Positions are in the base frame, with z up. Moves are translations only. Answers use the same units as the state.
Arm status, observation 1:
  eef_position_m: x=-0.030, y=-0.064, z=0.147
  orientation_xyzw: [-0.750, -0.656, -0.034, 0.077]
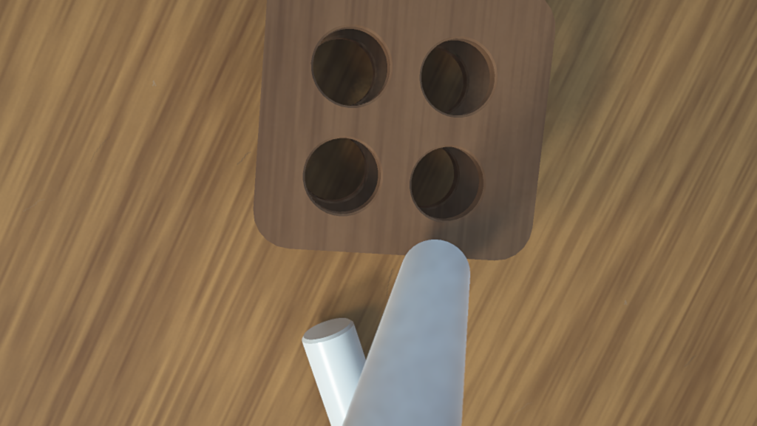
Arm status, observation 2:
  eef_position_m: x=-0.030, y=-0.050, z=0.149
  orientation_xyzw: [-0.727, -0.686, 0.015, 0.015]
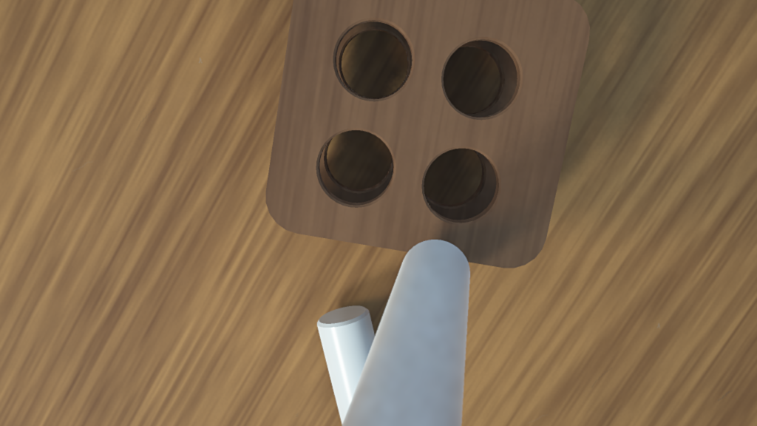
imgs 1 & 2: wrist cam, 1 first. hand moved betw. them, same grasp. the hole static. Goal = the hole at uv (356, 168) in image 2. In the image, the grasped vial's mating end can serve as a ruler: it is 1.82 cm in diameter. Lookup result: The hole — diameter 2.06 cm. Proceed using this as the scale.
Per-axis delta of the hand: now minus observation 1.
x=0.000, y=0.014, z=0.002
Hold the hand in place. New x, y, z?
x=-0.030, y=-0.050, z=0.149
